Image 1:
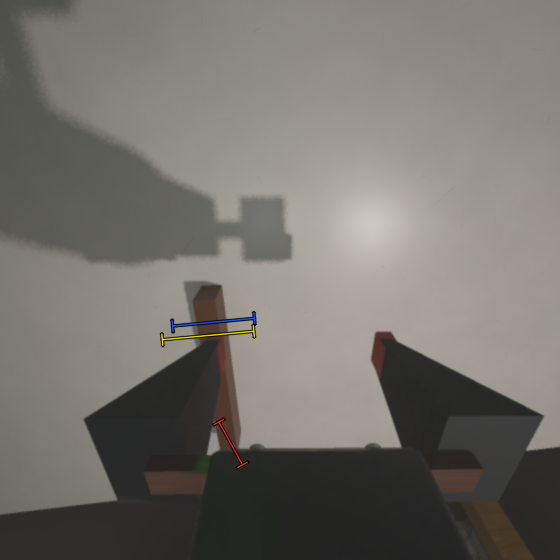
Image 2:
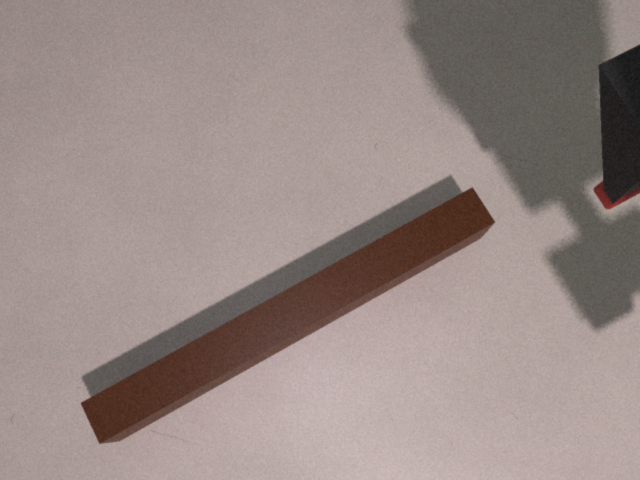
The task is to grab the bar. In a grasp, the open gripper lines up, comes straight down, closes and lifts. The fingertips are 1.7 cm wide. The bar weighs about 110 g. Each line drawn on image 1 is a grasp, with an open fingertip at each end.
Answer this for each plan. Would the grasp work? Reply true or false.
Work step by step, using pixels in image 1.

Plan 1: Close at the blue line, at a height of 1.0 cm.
Open fingertips: (172, 326) and (254, 318)
Way in: clear.
The fingers overlap it by 2.0 cm from their tips.
Width at the pads: 2.0 cm
Once gripped, the pads press on it head-on.
Weight: about 110 g
Center of mass: (221, 378), 6.6 cm horizontally from the middle of where it's gripped
The pads can hold that.
Answer: true
